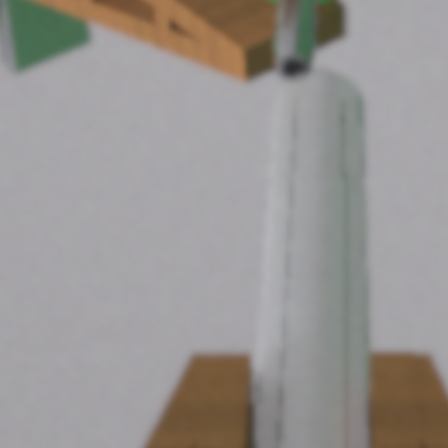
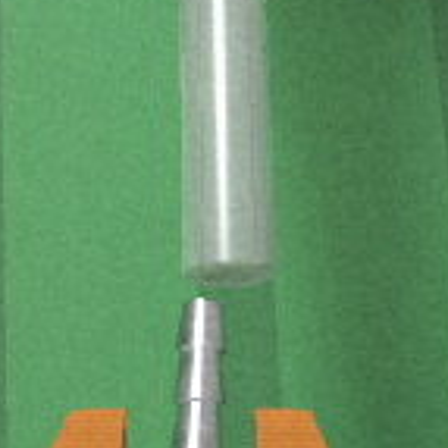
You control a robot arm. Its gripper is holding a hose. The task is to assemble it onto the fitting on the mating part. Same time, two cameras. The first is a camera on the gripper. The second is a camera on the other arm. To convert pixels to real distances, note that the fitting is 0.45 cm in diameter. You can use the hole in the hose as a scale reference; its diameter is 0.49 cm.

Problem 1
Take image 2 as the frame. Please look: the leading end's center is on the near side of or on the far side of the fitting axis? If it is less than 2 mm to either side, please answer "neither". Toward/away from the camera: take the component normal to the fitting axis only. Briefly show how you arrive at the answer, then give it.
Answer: Image 2: leading end at [229, 276], fitting at [203, 304]
Image 1: leading end at [319, 105], fitting at [293, 68]
Let g be the gap along the axis, d the offset away from image 2's camera, and s the offset to the right in image 2
s ≈ 2.2 mm
In image 2 it looks 2.4 mm out along the axis: 0.98 g - 0.2 d = 2.4
In image 1 it looks 2.8 mm across the axis (right is positive): 0.99 d + 0.12 s = 2.8
Solving: g = 3.0 mm, d = 2.6 mm
So: far side
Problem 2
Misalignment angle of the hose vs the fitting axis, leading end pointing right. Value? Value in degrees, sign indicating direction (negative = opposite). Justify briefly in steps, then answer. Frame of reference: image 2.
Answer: Leading end at [229, 276]
20 mm back along its center line: [224, 65]
If it were straight, that would be at [237, 64]
The difference has a component of 12.9 px left
At about 10.4 px/mm, that's 12.9 / 10.4 = 1.2 mm
Its tail end leans asin(1.2 / 20) = 3° that way, so its leading end points right
So: 3
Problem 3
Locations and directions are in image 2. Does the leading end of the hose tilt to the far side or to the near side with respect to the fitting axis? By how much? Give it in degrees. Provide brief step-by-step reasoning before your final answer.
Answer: Leading end at [229, 276]
20 mm back along its center line: [224, 65]
If it were straight, that would be at [237, 64]
The difference has a component of 0.9 px to the far side
At about 3.91 px/mm, that's 0.9 / 3.91 = 0.2 mm
Its tail end leans asin(0.2 / 20) = 1° that way, so its leading end points to the near side
So: 1° to the near side
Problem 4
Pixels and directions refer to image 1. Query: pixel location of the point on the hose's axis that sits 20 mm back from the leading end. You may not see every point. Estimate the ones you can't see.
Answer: [316, 254]
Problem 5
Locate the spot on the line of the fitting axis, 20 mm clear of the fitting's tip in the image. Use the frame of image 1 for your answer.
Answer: [283, 220]
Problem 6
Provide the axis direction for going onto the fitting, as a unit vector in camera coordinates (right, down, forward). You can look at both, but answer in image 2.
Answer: [-0.04, 0.87, -0.50]
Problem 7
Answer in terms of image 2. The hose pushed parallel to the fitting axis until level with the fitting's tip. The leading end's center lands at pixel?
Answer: [228, 311]
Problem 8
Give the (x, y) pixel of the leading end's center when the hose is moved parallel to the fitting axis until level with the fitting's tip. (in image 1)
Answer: [320, 85]
